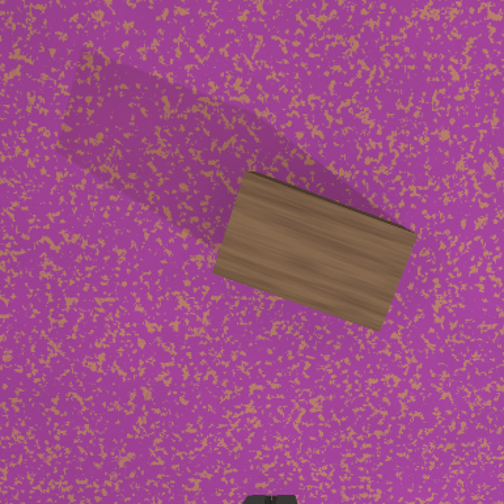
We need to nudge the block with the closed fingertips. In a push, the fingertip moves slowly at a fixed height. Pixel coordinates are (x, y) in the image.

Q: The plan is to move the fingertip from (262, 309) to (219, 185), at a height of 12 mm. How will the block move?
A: It slides, and turns clockwise by about 40° (seen from above).
